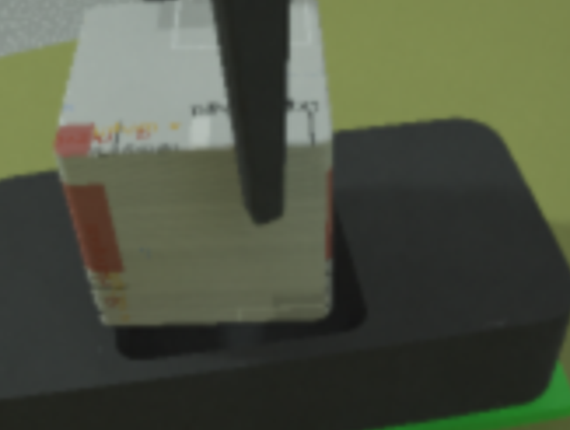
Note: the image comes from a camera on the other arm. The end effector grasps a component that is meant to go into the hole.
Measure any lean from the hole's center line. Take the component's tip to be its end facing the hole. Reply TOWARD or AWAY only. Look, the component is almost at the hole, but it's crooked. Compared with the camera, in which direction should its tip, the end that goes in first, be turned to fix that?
TOWARD

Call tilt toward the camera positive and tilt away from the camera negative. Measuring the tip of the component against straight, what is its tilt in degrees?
-3°

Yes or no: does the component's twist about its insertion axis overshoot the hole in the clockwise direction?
Yes

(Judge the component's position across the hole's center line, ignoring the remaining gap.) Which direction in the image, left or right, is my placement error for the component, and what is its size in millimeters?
Left, 2.5 mm

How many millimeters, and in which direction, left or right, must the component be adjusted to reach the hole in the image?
2.5 mm, right

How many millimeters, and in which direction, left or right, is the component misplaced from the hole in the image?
2.5 mm, left

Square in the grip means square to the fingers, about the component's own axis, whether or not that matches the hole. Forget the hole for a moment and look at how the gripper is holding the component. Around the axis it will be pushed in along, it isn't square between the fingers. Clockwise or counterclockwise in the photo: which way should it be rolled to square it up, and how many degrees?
counterclockwise, 20 degrees

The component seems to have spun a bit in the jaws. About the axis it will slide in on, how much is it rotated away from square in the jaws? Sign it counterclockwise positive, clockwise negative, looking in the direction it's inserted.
-20°

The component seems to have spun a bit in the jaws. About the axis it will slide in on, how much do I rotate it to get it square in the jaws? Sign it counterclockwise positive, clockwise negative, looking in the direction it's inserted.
20°
